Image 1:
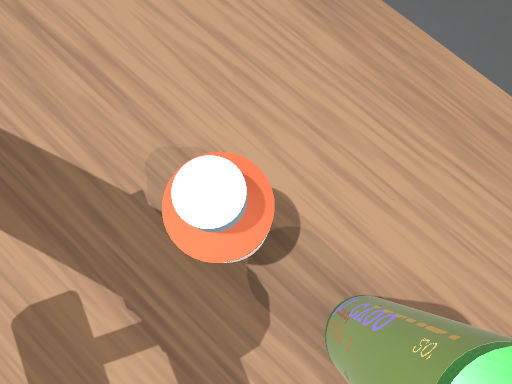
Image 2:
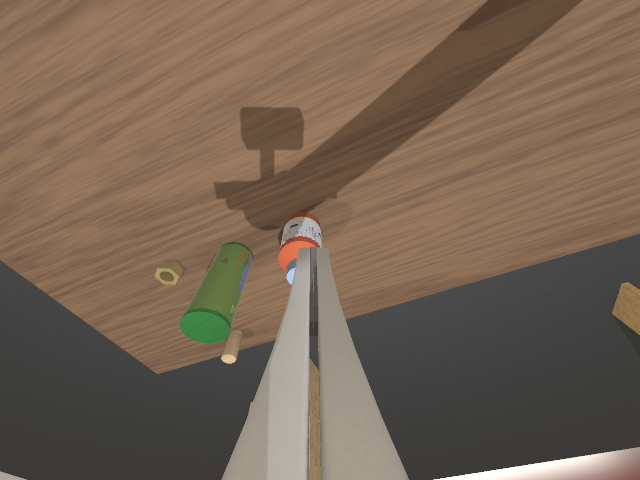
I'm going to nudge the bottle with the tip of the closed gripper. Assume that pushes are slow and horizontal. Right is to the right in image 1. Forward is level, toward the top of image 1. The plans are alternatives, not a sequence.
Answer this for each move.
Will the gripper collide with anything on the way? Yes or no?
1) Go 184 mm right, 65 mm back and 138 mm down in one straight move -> No
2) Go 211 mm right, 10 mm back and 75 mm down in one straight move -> No
